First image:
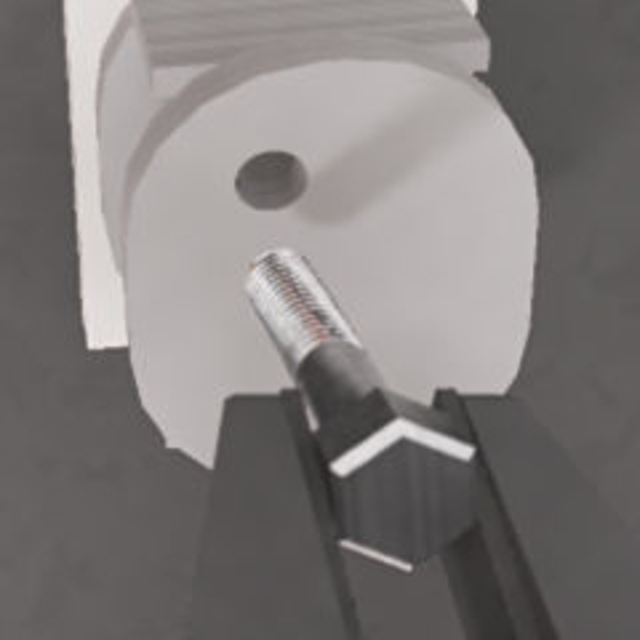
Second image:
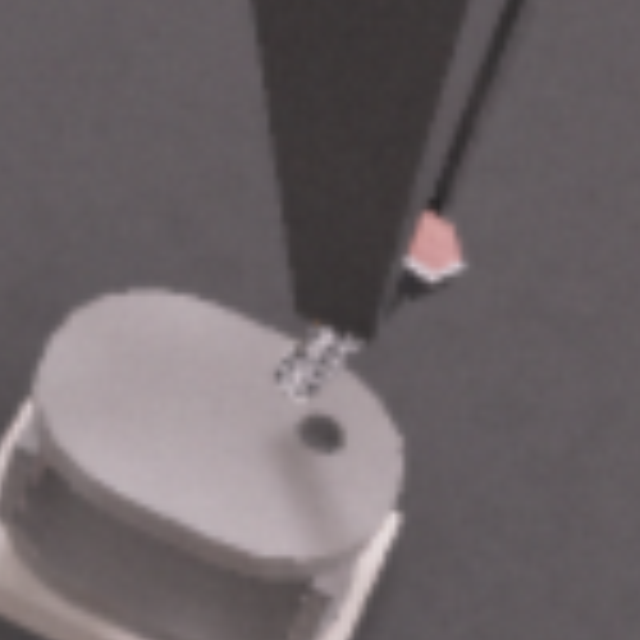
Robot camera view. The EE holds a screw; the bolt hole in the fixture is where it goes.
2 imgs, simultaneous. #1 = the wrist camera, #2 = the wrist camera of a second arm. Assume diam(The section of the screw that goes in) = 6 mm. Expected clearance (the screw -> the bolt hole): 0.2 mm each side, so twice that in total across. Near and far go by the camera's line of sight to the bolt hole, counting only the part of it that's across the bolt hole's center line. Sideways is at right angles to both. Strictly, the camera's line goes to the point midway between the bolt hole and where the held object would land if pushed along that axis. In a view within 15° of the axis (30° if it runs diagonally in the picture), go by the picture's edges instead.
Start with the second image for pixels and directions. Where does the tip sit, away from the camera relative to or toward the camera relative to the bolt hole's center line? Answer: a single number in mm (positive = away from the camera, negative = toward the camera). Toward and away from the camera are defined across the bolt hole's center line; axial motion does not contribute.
+0.8
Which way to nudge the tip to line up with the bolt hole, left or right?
right
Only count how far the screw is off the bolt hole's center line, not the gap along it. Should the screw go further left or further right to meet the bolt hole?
right
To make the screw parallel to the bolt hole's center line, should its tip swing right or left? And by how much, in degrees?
right, 14°
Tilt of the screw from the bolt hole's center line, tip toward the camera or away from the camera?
away
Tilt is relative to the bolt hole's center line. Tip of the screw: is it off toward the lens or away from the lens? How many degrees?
Away from the lens, 3°
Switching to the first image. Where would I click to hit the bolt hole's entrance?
(271, 181)
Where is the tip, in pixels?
(279, 279)
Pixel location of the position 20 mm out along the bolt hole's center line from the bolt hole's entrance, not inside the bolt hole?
(329, 339)
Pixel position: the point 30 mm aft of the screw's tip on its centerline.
(394, 478)
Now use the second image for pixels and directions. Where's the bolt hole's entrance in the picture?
(322, 433)
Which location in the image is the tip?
(294, 380)
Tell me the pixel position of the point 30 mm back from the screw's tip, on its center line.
(415, 251)
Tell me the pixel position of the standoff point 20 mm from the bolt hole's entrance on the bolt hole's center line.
(369, 328)
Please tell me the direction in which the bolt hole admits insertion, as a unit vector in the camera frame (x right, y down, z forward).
[-0.20, 0.69, 0.70]
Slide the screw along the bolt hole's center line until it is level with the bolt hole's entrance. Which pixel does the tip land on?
(281, 410)
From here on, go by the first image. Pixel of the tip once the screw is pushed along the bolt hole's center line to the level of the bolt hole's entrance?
(264, 236)
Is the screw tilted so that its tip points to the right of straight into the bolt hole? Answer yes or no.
no
